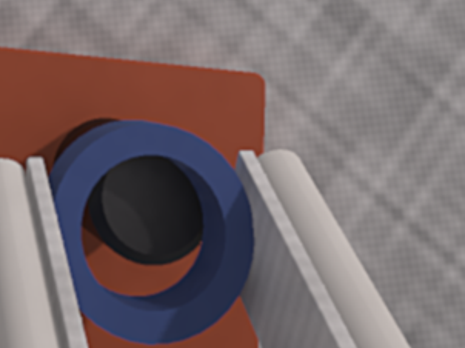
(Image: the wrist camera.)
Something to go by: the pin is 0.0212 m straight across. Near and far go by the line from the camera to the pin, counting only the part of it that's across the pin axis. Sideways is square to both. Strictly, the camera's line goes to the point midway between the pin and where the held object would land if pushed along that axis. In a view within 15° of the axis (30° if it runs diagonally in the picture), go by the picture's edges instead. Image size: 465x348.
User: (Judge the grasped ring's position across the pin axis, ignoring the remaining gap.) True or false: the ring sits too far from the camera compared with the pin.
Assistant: False

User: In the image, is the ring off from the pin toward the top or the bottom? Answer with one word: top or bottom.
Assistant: bottom

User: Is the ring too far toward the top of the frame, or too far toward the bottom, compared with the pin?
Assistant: Too far toward the bottom
